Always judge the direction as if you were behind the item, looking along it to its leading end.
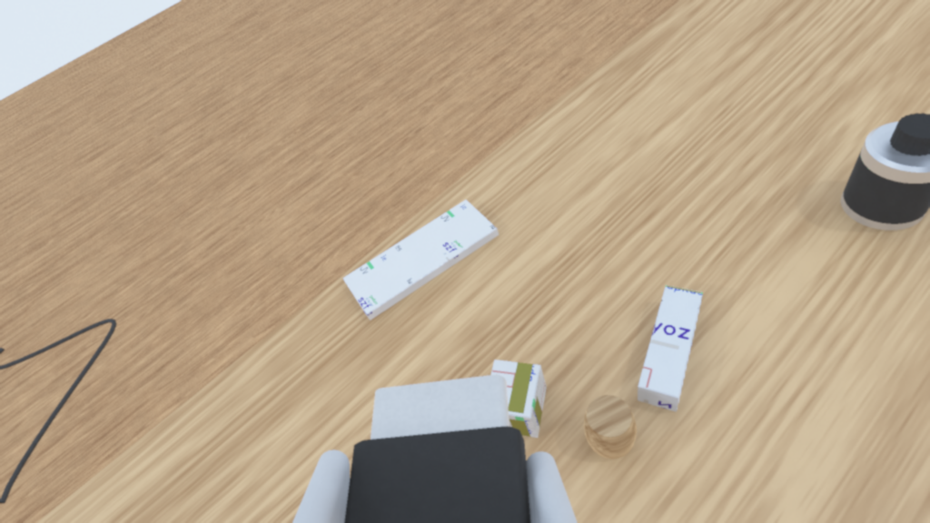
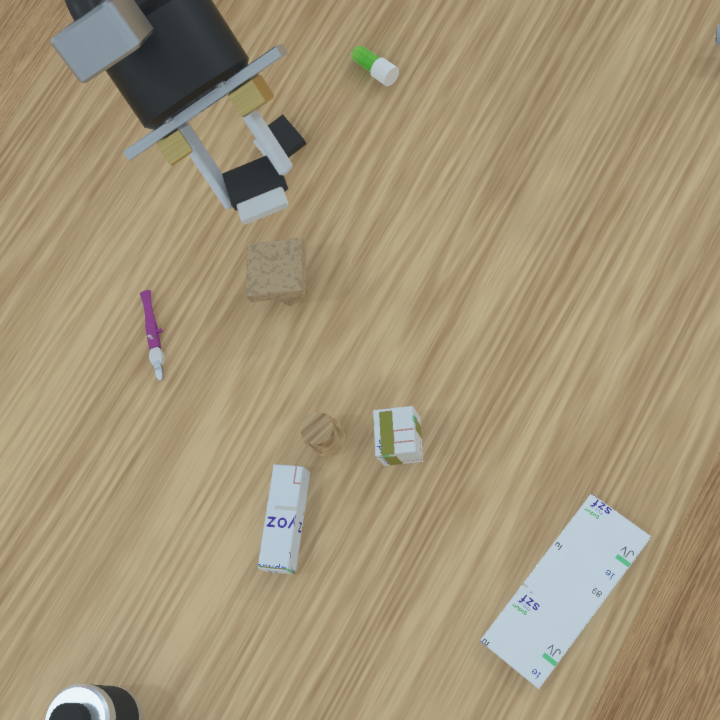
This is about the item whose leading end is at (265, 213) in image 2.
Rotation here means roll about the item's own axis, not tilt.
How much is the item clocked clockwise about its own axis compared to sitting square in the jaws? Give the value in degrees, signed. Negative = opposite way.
-16.5
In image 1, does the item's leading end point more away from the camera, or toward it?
Away
